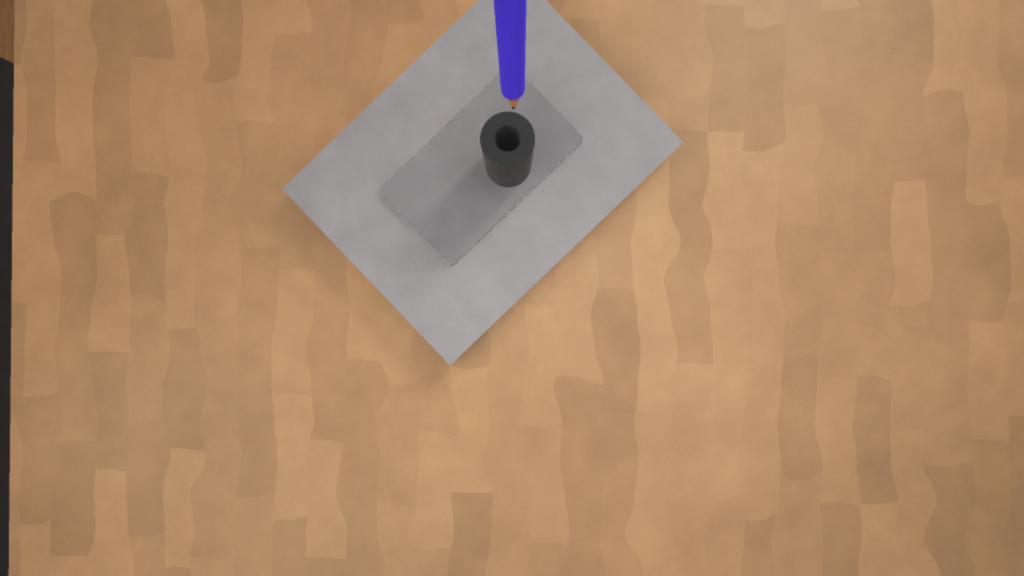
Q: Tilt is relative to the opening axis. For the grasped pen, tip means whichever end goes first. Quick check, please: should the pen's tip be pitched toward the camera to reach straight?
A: No
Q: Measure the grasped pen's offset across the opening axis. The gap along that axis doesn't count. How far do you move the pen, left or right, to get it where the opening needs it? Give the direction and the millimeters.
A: 2.5 mm left
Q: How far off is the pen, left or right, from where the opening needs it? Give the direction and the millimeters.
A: 2.5 mm right
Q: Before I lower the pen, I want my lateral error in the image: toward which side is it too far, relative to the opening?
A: The right.
